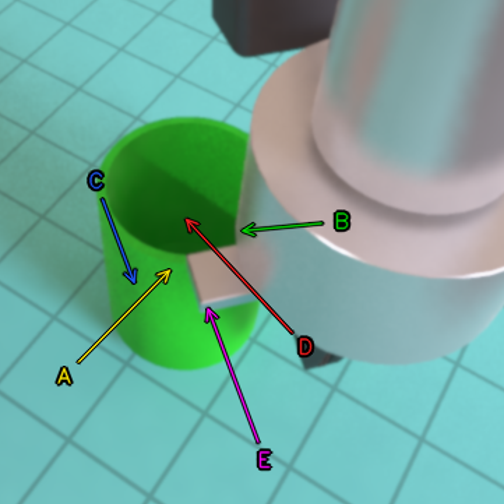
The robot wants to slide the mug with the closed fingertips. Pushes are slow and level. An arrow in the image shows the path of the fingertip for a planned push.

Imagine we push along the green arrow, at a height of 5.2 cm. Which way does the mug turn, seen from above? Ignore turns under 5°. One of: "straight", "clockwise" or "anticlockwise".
straight
